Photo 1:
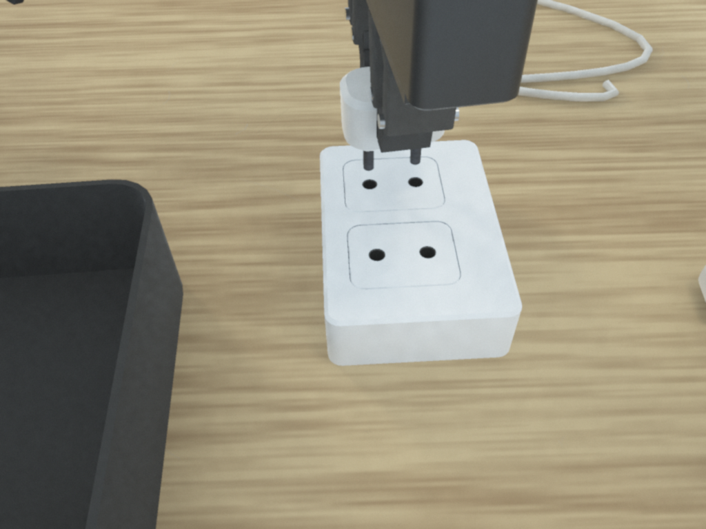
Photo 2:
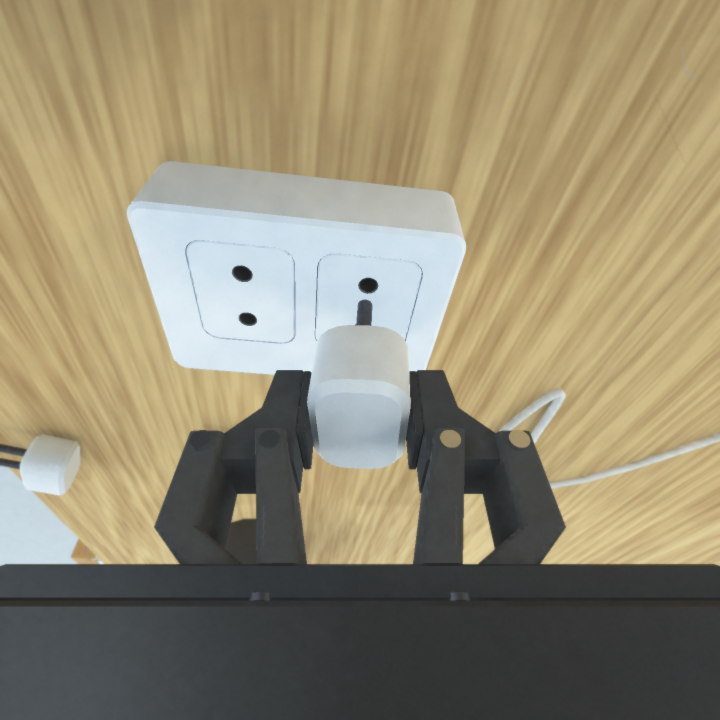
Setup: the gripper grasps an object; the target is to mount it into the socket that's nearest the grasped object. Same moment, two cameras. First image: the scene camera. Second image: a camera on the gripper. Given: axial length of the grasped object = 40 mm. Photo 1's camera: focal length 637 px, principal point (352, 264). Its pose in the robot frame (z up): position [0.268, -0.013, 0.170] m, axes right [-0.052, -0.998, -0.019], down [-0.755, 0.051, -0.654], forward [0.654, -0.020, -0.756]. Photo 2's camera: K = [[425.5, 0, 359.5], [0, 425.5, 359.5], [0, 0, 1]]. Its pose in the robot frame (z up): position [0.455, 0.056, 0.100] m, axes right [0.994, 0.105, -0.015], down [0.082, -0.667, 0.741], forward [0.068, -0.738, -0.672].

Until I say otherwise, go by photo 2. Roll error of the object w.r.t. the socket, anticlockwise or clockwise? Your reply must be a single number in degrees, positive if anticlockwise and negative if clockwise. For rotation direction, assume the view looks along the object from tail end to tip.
6.0
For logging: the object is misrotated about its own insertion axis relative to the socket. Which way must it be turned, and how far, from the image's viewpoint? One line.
clockwise 6.0 degrees
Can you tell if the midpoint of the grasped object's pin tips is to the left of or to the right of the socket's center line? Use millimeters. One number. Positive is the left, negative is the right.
0
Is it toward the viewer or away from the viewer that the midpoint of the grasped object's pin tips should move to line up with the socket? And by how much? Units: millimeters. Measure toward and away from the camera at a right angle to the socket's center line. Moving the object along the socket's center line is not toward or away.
away, 1 mm
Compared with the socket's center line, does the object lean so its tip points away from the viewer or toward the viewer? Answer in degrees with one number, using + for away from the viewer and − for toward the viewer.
0.8
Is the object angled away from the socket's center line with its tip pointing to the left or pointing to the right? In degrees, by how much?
right, 2.0°
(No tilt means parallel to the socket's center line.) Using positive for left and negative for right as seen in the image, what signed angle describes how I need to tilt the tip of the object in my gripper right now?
2.0°
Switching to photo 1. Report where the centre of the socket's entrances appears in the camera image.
(392, 183)
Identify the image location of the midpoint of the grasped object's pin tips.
(391, 165)
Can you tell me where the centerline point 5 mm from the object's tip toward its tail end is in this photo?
(392, 155)
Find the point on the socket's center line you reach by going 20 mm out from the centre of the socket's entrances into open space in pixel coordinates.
(394, 144)
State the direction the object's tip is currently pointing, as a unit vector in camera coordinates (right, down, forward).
[0.03, 0.63, 0.78]
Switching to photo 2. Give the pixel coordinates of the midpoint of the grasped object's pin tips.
(364, 327)
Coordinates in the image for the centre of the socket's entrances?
(364, 308)
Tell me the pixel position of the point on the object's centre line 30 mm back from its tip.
(360, 403)
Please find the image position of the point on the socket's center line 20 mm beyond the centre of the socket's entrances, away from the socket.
(364, 352)
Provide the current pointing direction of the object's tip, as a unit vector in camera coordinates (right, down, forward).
[0.05, -0.73, 0.68]
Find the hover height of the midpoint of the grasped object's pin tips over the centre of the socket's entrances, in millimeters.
10 mm
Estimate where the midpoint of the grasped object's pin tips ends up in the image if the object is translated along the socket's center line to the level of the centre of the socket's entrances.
(365, 307)
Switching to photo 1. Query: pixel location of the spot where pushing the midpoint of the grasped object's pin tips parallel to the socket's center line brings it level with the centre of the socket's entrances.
(391, 183)
